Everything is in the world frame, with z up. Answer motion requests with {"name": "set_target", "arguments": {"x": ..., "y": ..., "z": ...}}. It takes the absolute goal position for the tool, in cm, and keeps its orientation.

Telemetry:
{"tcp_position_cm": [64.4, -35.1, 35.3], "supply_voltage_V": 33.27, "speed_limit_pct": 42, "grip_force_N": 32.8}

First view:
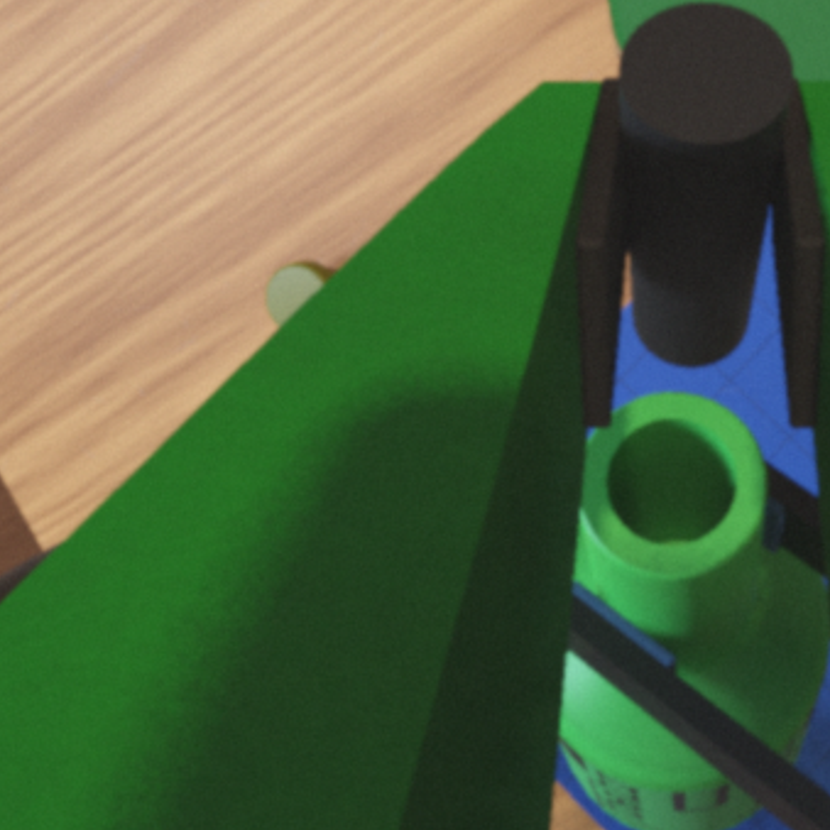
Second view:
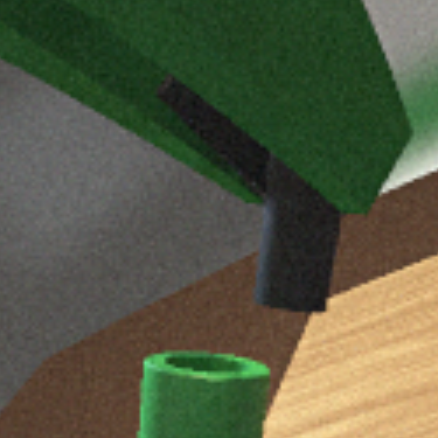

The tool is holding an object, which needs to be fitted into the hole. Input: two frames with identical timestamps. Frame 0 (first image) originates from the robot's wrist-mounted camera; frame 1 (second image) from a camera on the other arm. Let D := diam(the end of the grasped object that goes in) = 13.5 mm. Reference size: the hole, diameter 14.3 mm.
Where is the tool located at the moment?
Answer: [64.4, -35.1, 35.3]
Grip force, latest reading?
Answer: 32.8 N
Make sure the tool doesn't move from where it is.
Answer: {"name": "set_target", "arguments": {"x": 64.4, "y": -35.1, "z": 35.3}}
